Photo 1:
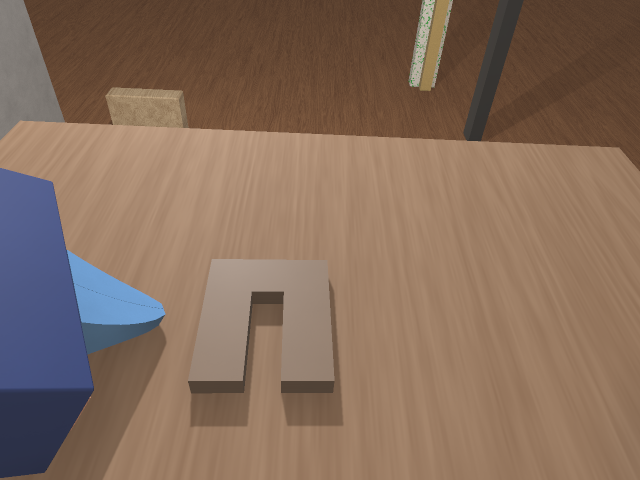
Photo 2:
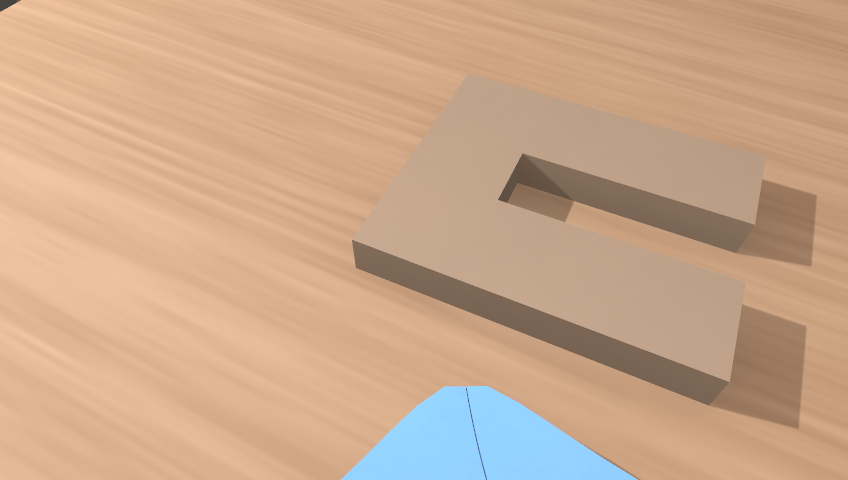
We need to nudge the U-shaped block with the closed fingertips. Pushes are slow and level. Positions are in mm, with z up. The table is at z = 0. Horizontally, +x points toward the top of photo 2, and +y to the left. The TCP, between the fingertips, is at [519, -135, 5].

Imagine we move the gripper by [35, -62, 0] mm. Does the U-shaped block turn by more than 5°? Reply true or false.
true

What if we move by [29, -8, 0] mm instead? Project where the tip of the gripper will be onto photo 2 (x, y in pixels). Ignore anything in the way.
[493, 291]
